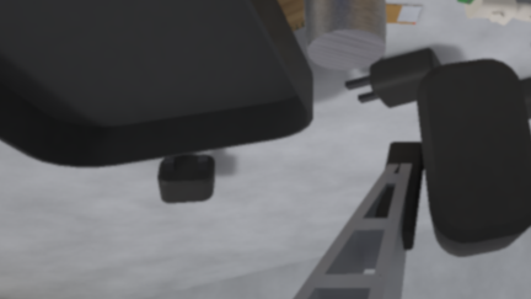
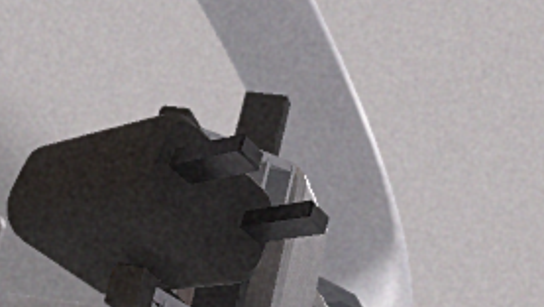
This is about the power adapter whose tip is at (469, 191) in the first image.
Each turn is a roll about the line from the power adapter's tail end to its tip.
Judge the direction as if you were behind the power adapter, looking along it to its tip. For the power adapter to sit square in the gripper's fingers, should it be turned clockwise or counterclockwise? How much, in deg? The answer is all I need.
Clockwise, 10.2 deg

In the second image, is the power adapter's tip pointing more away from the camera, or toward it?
Toward

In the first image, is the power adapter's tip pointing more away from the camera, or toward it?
Away
